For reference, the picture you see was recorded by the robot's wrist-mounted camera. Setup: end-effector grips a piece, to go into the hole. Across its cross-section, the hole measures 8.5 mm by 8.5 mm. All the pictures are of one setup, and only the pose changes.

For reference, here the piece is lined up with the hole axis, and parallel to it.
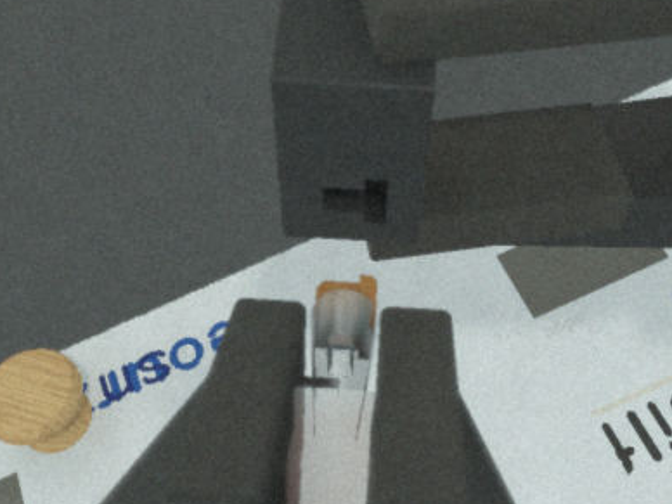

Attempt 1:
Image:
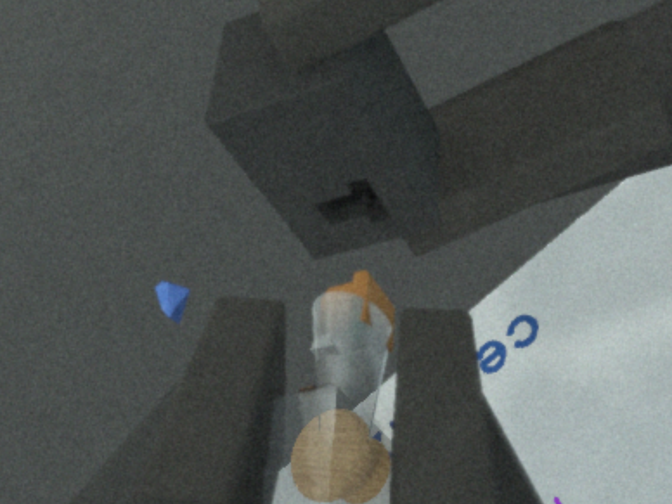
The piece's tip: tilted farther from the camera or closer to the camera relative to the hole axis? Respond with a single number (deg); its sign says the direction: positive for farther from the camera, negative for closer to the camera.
0.0

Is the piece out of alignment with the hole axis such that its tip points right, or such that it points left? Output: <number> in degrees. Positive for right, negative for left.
0.0

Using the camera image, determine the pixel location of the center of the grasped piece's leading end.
(355, 289)

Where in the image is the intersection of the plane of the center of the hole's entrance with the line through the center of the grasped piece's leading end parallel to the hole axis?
(361, 205)

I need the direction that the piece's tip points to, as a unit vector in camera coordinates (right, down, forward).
[0.05, -0.84, 0.54]

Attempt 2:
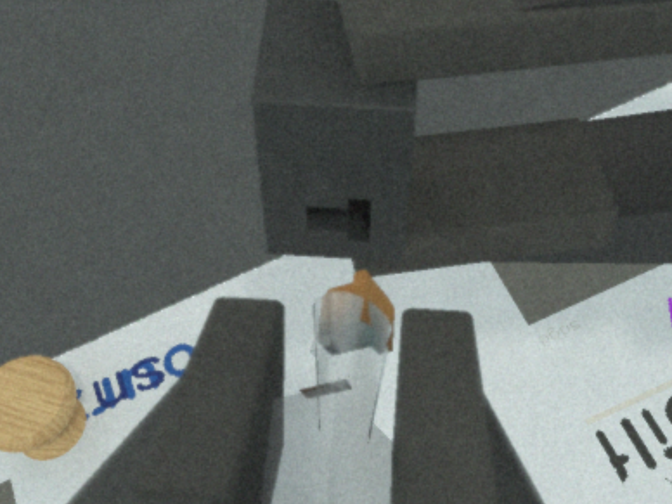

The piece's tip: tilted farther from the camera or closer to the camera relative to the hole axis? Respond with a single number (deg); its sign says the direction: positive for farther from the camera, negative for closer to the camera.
0.1

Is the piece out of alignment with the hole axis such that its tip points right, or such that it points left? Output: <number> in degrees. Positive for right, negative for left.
0.0

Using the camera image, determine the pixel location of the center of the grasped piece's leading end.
(355, 289)

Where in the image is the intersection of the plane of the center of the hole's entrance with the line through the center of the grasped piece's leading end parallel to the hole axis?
(361, 216)

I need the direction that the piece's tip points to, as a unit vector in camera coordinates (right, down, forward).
[0.05, -0.84, 0.54]

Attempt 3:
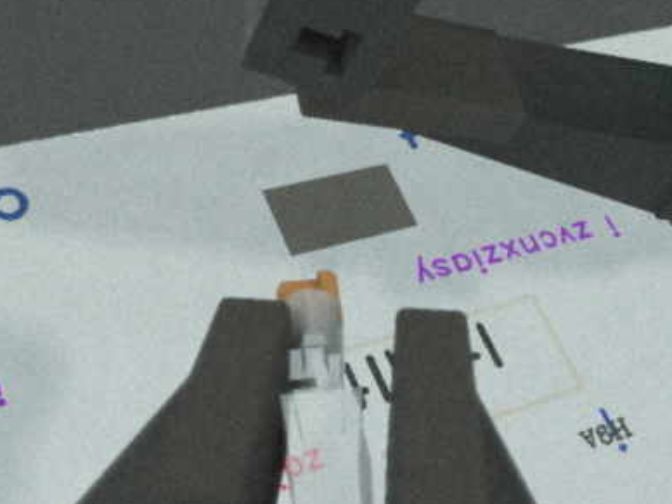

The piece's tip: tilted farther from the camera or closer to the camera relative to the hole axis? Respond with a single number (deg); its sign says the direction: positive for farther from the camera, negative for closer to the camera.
-0.8

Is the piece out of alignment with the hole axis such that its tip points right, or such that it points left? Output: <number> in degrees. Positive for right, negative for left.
-7.2

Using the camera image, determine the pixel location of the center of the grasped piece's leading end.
(305, 286)

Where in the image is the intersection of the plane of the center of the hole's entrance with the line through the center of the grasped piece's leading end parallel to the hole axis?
(315, 66)

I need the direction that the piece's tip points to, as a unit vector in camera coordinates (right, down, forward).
[-0.13, -0.85, 0.50]

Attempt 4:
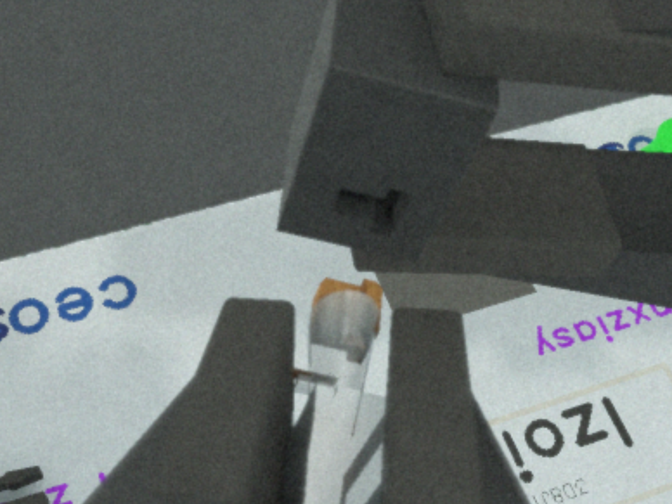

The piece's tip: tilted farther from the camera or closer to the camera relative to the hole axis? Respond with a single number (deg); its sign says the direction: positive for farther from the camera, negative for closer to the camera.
1.0

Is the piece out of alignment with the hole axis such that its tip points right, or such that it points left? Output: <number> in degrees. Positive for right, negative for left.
0.8

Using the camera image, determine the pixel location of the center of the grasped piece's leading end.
(346, 289)

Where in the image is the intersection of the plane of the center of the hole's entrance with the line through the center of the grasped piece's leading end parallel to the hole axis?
(350, 243)

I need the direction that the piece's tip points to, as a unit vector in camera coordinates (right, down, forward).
[0.06, -0.83, 0.56]

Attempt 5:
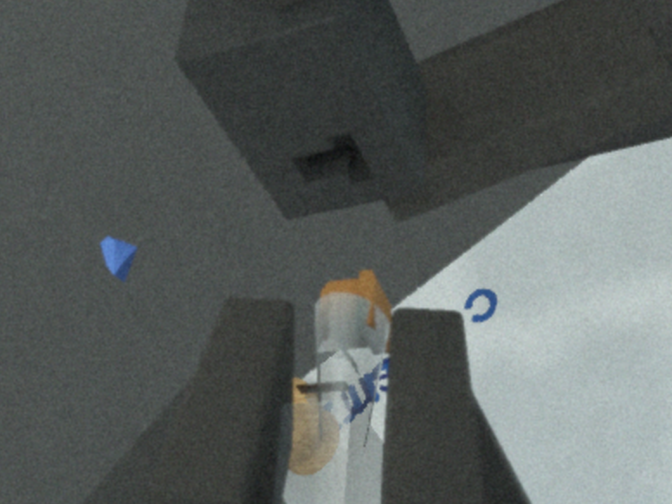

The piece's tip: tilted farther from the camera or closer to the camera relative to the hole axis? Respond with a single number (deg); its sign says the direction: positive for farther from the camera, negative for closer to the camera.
-3.5

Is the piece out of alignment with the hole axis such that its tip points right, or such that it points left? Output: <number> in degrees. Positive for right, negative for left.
0.1

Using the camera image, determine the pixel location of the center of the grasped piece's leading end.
(355, 285)

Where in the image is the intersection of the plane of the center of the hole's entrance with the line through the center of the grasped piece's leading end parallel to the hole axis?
(360, 214)

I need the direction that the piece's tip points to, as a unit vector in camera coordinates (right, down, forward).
[0.06, -0.89, 0.46]

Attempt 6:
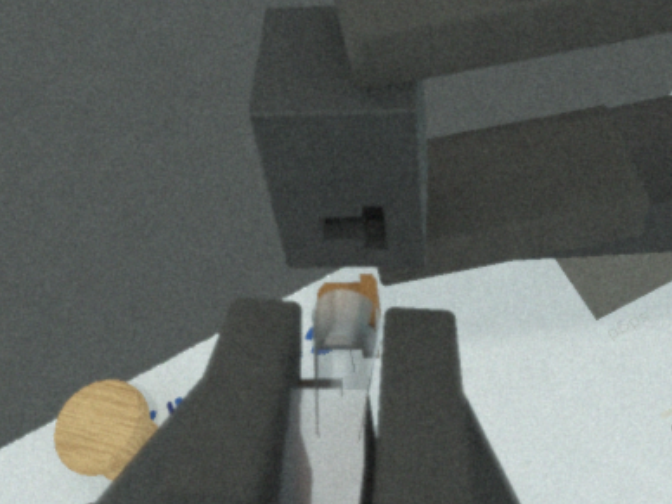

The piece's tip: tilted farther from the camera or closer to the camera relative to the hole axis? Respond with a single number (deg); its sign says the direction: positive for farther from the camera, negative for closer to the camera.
0.0

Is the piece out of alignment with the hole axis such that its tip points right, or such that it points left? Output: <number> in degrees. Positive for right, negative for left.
0.0

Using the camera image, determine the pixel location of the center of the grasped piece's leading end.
(350, 288)

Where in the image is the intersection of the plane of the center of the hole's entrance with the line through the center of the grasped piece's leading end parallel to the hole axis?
(354, 230)

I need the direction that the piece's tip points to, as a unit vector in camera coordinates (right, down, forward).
[0.05, -0.84, 0.54]
